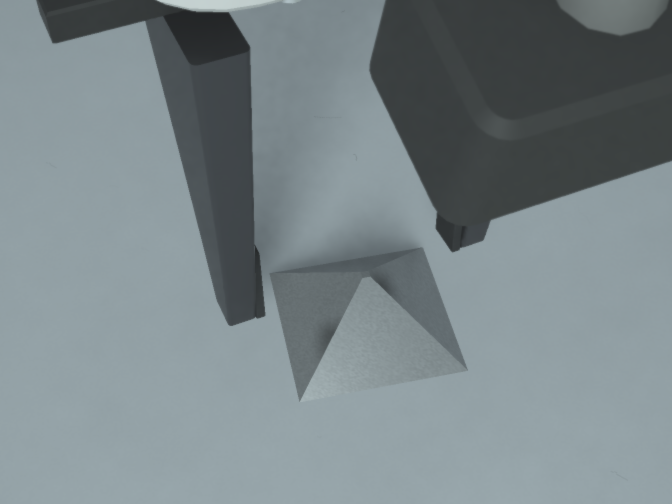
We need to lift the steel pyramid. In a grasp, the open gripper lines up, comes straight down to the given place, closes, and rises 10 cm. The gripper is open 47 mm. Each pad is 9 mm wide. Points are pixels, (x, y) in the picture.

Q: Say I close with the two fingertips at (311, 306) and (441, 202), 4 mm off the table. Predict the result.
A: A finger hits the steel pyramid on the way in.
